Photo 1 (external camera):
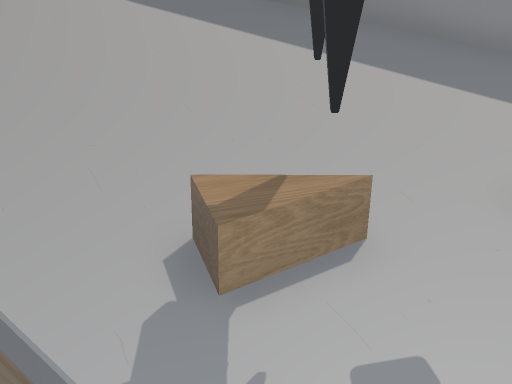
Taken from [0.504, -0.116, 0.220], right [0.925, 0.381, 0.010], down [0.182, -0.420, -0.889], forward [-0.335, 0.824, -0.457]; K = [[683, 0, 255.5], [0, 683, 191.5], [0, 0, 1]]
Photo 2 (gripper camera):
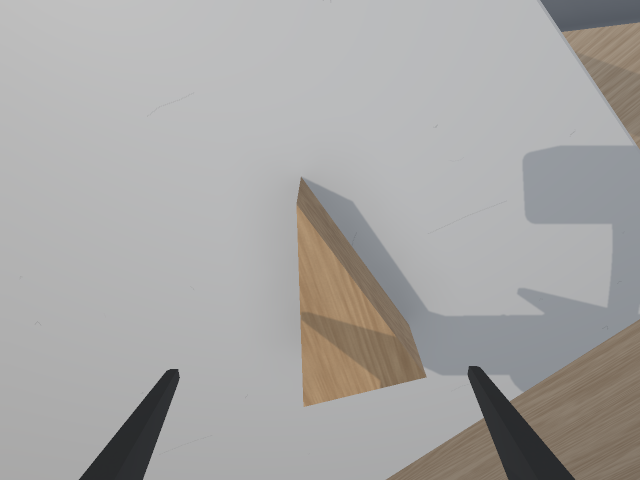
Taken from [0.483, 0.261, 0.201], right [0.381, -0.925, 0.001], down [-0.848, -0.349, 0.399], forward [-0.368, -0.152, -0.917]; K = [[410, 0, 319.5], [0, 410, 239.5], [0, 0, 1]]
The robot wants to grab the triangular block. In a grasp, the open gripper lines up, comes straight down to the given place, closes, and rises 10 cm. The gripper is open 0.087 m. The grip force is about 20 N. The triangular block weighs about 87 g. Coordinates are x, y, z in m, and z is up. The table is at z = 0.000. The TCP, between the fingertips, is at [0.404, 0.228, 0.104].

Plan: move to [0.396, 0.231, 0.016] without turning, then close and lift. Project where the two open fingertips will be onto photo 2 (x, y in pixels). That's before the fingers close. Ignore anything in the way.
[224, 262] and [396, 260]

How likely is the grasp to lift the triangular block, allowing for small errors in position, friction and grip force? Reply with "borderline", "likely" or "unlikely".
likely

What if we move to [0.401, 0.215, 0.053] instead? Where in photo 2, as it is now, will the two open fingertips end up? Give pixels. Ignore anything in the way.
[245, 304] and [451, 301]

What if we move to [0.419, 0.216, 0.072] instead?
[248, 293] and [486, 290]

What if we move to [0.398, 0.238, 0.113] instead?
[126, 401] and [434, 398]

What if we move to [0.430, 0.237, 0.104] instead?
[169, 296] and [485, 293]

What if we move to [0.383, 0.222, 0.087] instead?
[193, 388] and [436, 386]

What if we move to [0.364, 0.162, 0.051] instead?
[325, 397] and [506, 395]

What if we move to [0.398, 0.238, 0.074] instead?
[172, 321] and [407, 319]
